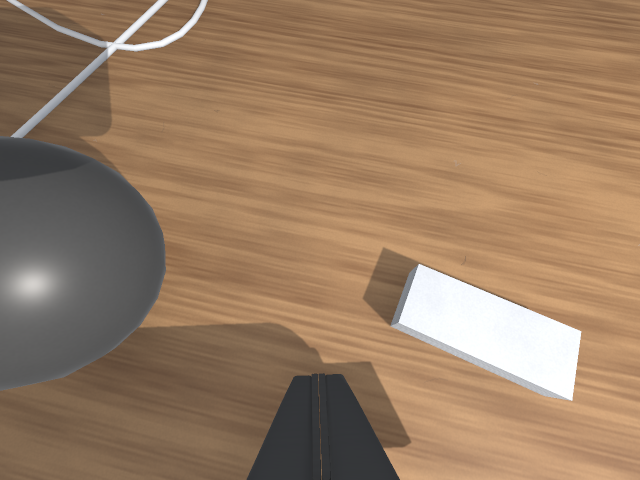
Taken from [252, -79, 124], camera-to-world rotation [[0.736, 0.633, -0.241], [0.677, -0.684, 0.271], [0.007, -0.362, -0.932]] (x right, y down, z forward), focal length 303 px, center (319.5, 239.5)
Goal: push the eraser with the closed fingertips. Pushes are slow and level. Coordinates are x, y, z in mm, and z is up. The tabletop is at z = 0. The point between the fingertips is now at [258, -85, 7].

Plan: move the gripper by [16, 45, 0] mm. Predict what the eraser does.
It slides, and turns clockwise by about 20° (seen from above).

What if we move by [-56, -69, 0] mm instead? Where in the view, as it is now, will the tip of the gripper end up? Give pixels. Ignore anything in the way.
[53, 427]
